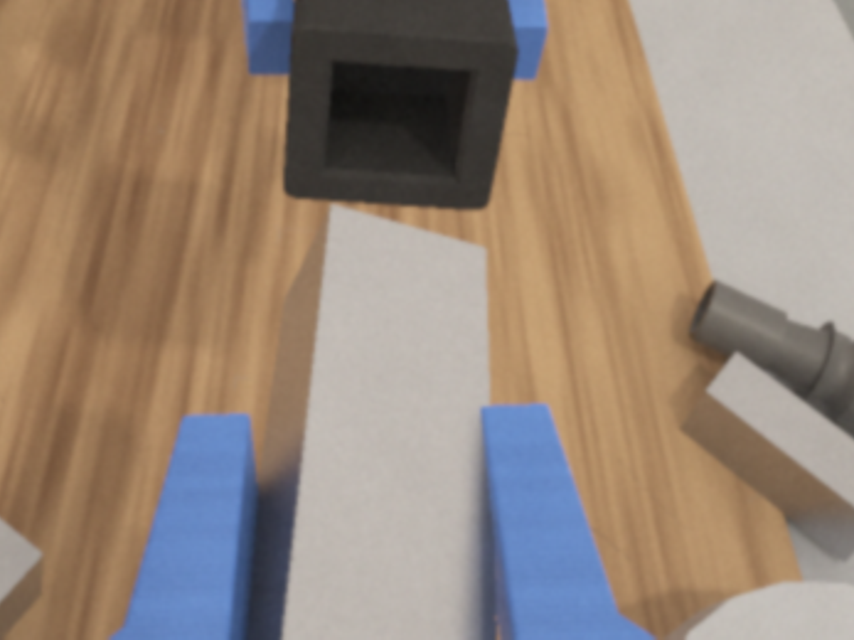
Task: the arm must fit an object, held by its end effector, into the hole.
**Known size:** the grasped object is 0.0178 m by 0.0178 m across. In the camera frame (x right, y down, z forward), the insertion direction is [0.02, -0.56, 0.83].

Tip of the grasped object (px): (381, 274)
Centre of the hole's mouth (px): (395, 125)
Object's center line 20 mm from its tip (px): (371, 433)
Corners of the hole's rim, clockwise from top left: (332, 64), (471, 74), (453, 181), (323, 172)
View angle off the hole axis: 37.8°
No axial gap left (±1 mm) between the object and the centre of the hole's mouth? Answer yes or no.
No
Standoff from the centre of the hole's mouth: 30 mm
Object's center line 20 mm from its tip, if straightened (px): (382, 422)
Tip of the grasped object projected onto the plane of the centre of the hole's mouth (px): (379, 115)
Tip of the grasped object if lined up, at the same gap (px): (400, 284)
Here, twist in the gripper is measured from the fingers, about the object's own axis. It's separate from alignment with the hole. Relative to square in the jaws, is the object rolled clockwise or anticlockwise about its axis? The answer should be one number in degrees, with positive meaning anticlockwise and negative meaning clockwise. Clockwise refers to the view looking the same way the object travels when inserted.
-21.0
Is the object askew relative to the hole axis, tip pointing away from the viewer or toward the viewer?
Toward
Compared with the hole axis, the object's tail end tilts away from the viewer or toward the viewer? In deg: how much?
5.7° away
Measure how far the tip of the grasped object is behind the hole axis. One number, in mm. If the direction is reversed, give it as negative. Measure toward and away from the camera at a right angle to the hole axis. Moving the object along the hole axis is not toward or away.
-2
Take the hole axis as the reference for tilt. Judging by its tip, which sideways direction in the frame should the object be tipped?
Left
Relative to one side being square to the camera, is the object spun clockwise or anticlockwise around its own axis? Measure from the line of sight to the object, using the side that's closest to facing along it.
Clockwise
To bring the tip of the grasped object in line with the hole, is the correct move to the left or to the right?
Right
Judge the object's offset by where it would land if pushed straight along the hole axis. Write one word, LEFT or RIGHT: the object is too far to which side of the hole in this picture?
LEFT
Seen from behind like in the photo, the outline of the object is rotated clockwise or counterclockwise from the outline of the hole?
clockwise
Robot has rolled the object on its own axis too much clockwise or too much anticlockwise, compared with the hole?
clockwise
